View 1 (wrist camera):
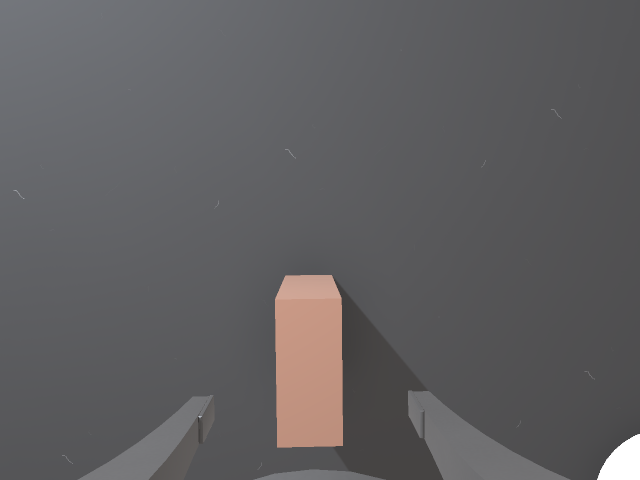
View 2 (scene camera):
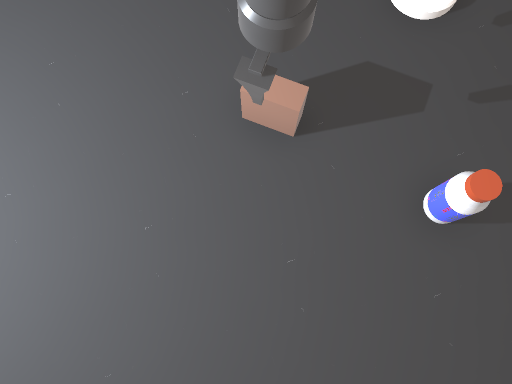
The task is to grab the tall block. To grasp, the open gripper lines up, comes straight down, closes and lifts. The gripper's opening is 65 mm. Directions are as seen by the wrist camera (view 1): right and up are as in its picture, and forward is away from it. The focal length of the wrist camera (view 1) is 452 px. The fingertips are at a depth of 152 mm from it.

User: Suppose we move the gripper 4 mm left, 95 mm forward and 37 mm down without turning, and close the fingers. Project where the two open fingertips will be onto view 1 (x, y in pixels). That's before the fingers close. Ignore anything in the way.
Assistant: [247, 411] and [366, 408]

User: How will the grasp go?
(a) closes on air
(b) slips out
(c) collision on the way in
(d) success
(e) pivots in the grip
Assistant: d

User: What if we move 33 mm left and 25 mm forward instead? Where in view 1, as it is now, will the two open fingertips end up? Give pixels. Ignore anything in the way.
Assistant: [144, 383] and [312, 380]

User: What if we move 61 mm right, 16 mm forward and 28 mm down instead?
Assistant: [389, 468] and [563, 463]

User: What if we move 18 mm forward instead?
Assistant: [225, 389] and [398, 385]

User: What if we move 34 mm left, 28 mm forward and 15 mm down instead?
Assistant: [145, 419] and [309, 415]

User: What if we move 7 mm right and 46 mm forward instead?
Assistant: [254, 368] and [402, 365]

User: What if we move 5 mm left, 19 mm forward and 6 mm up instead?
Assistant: [212, 374] and [385, 370]
